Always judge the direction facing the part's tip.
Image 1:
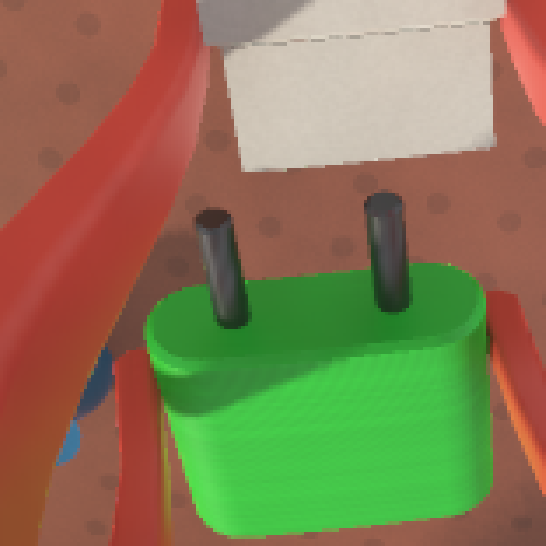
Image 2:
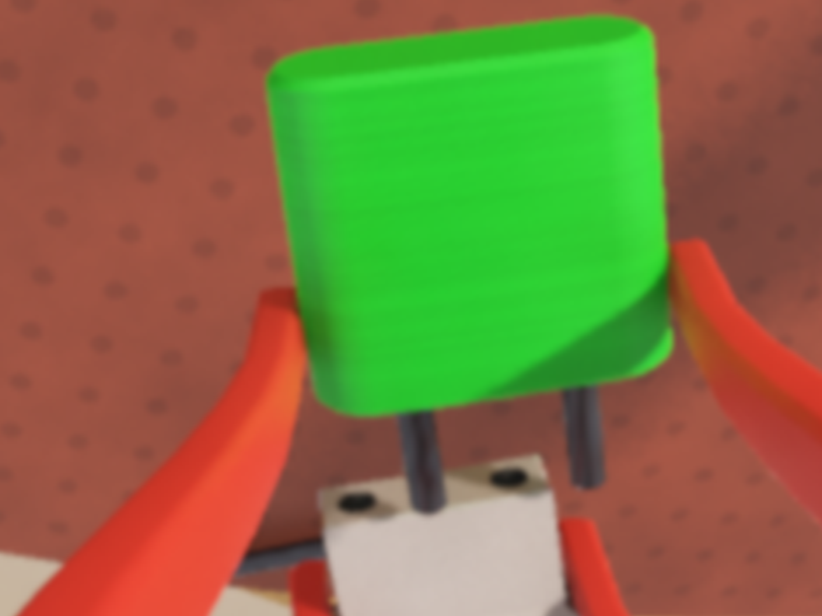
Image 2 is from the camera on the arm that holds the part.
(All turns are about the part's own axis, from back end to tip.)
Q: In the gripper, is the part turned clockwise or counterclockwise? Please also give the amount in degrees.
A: clockwise, 5 deg

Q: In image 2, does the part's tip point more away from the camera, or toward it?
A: away

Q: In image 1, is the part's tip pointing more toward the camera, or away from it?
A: toward
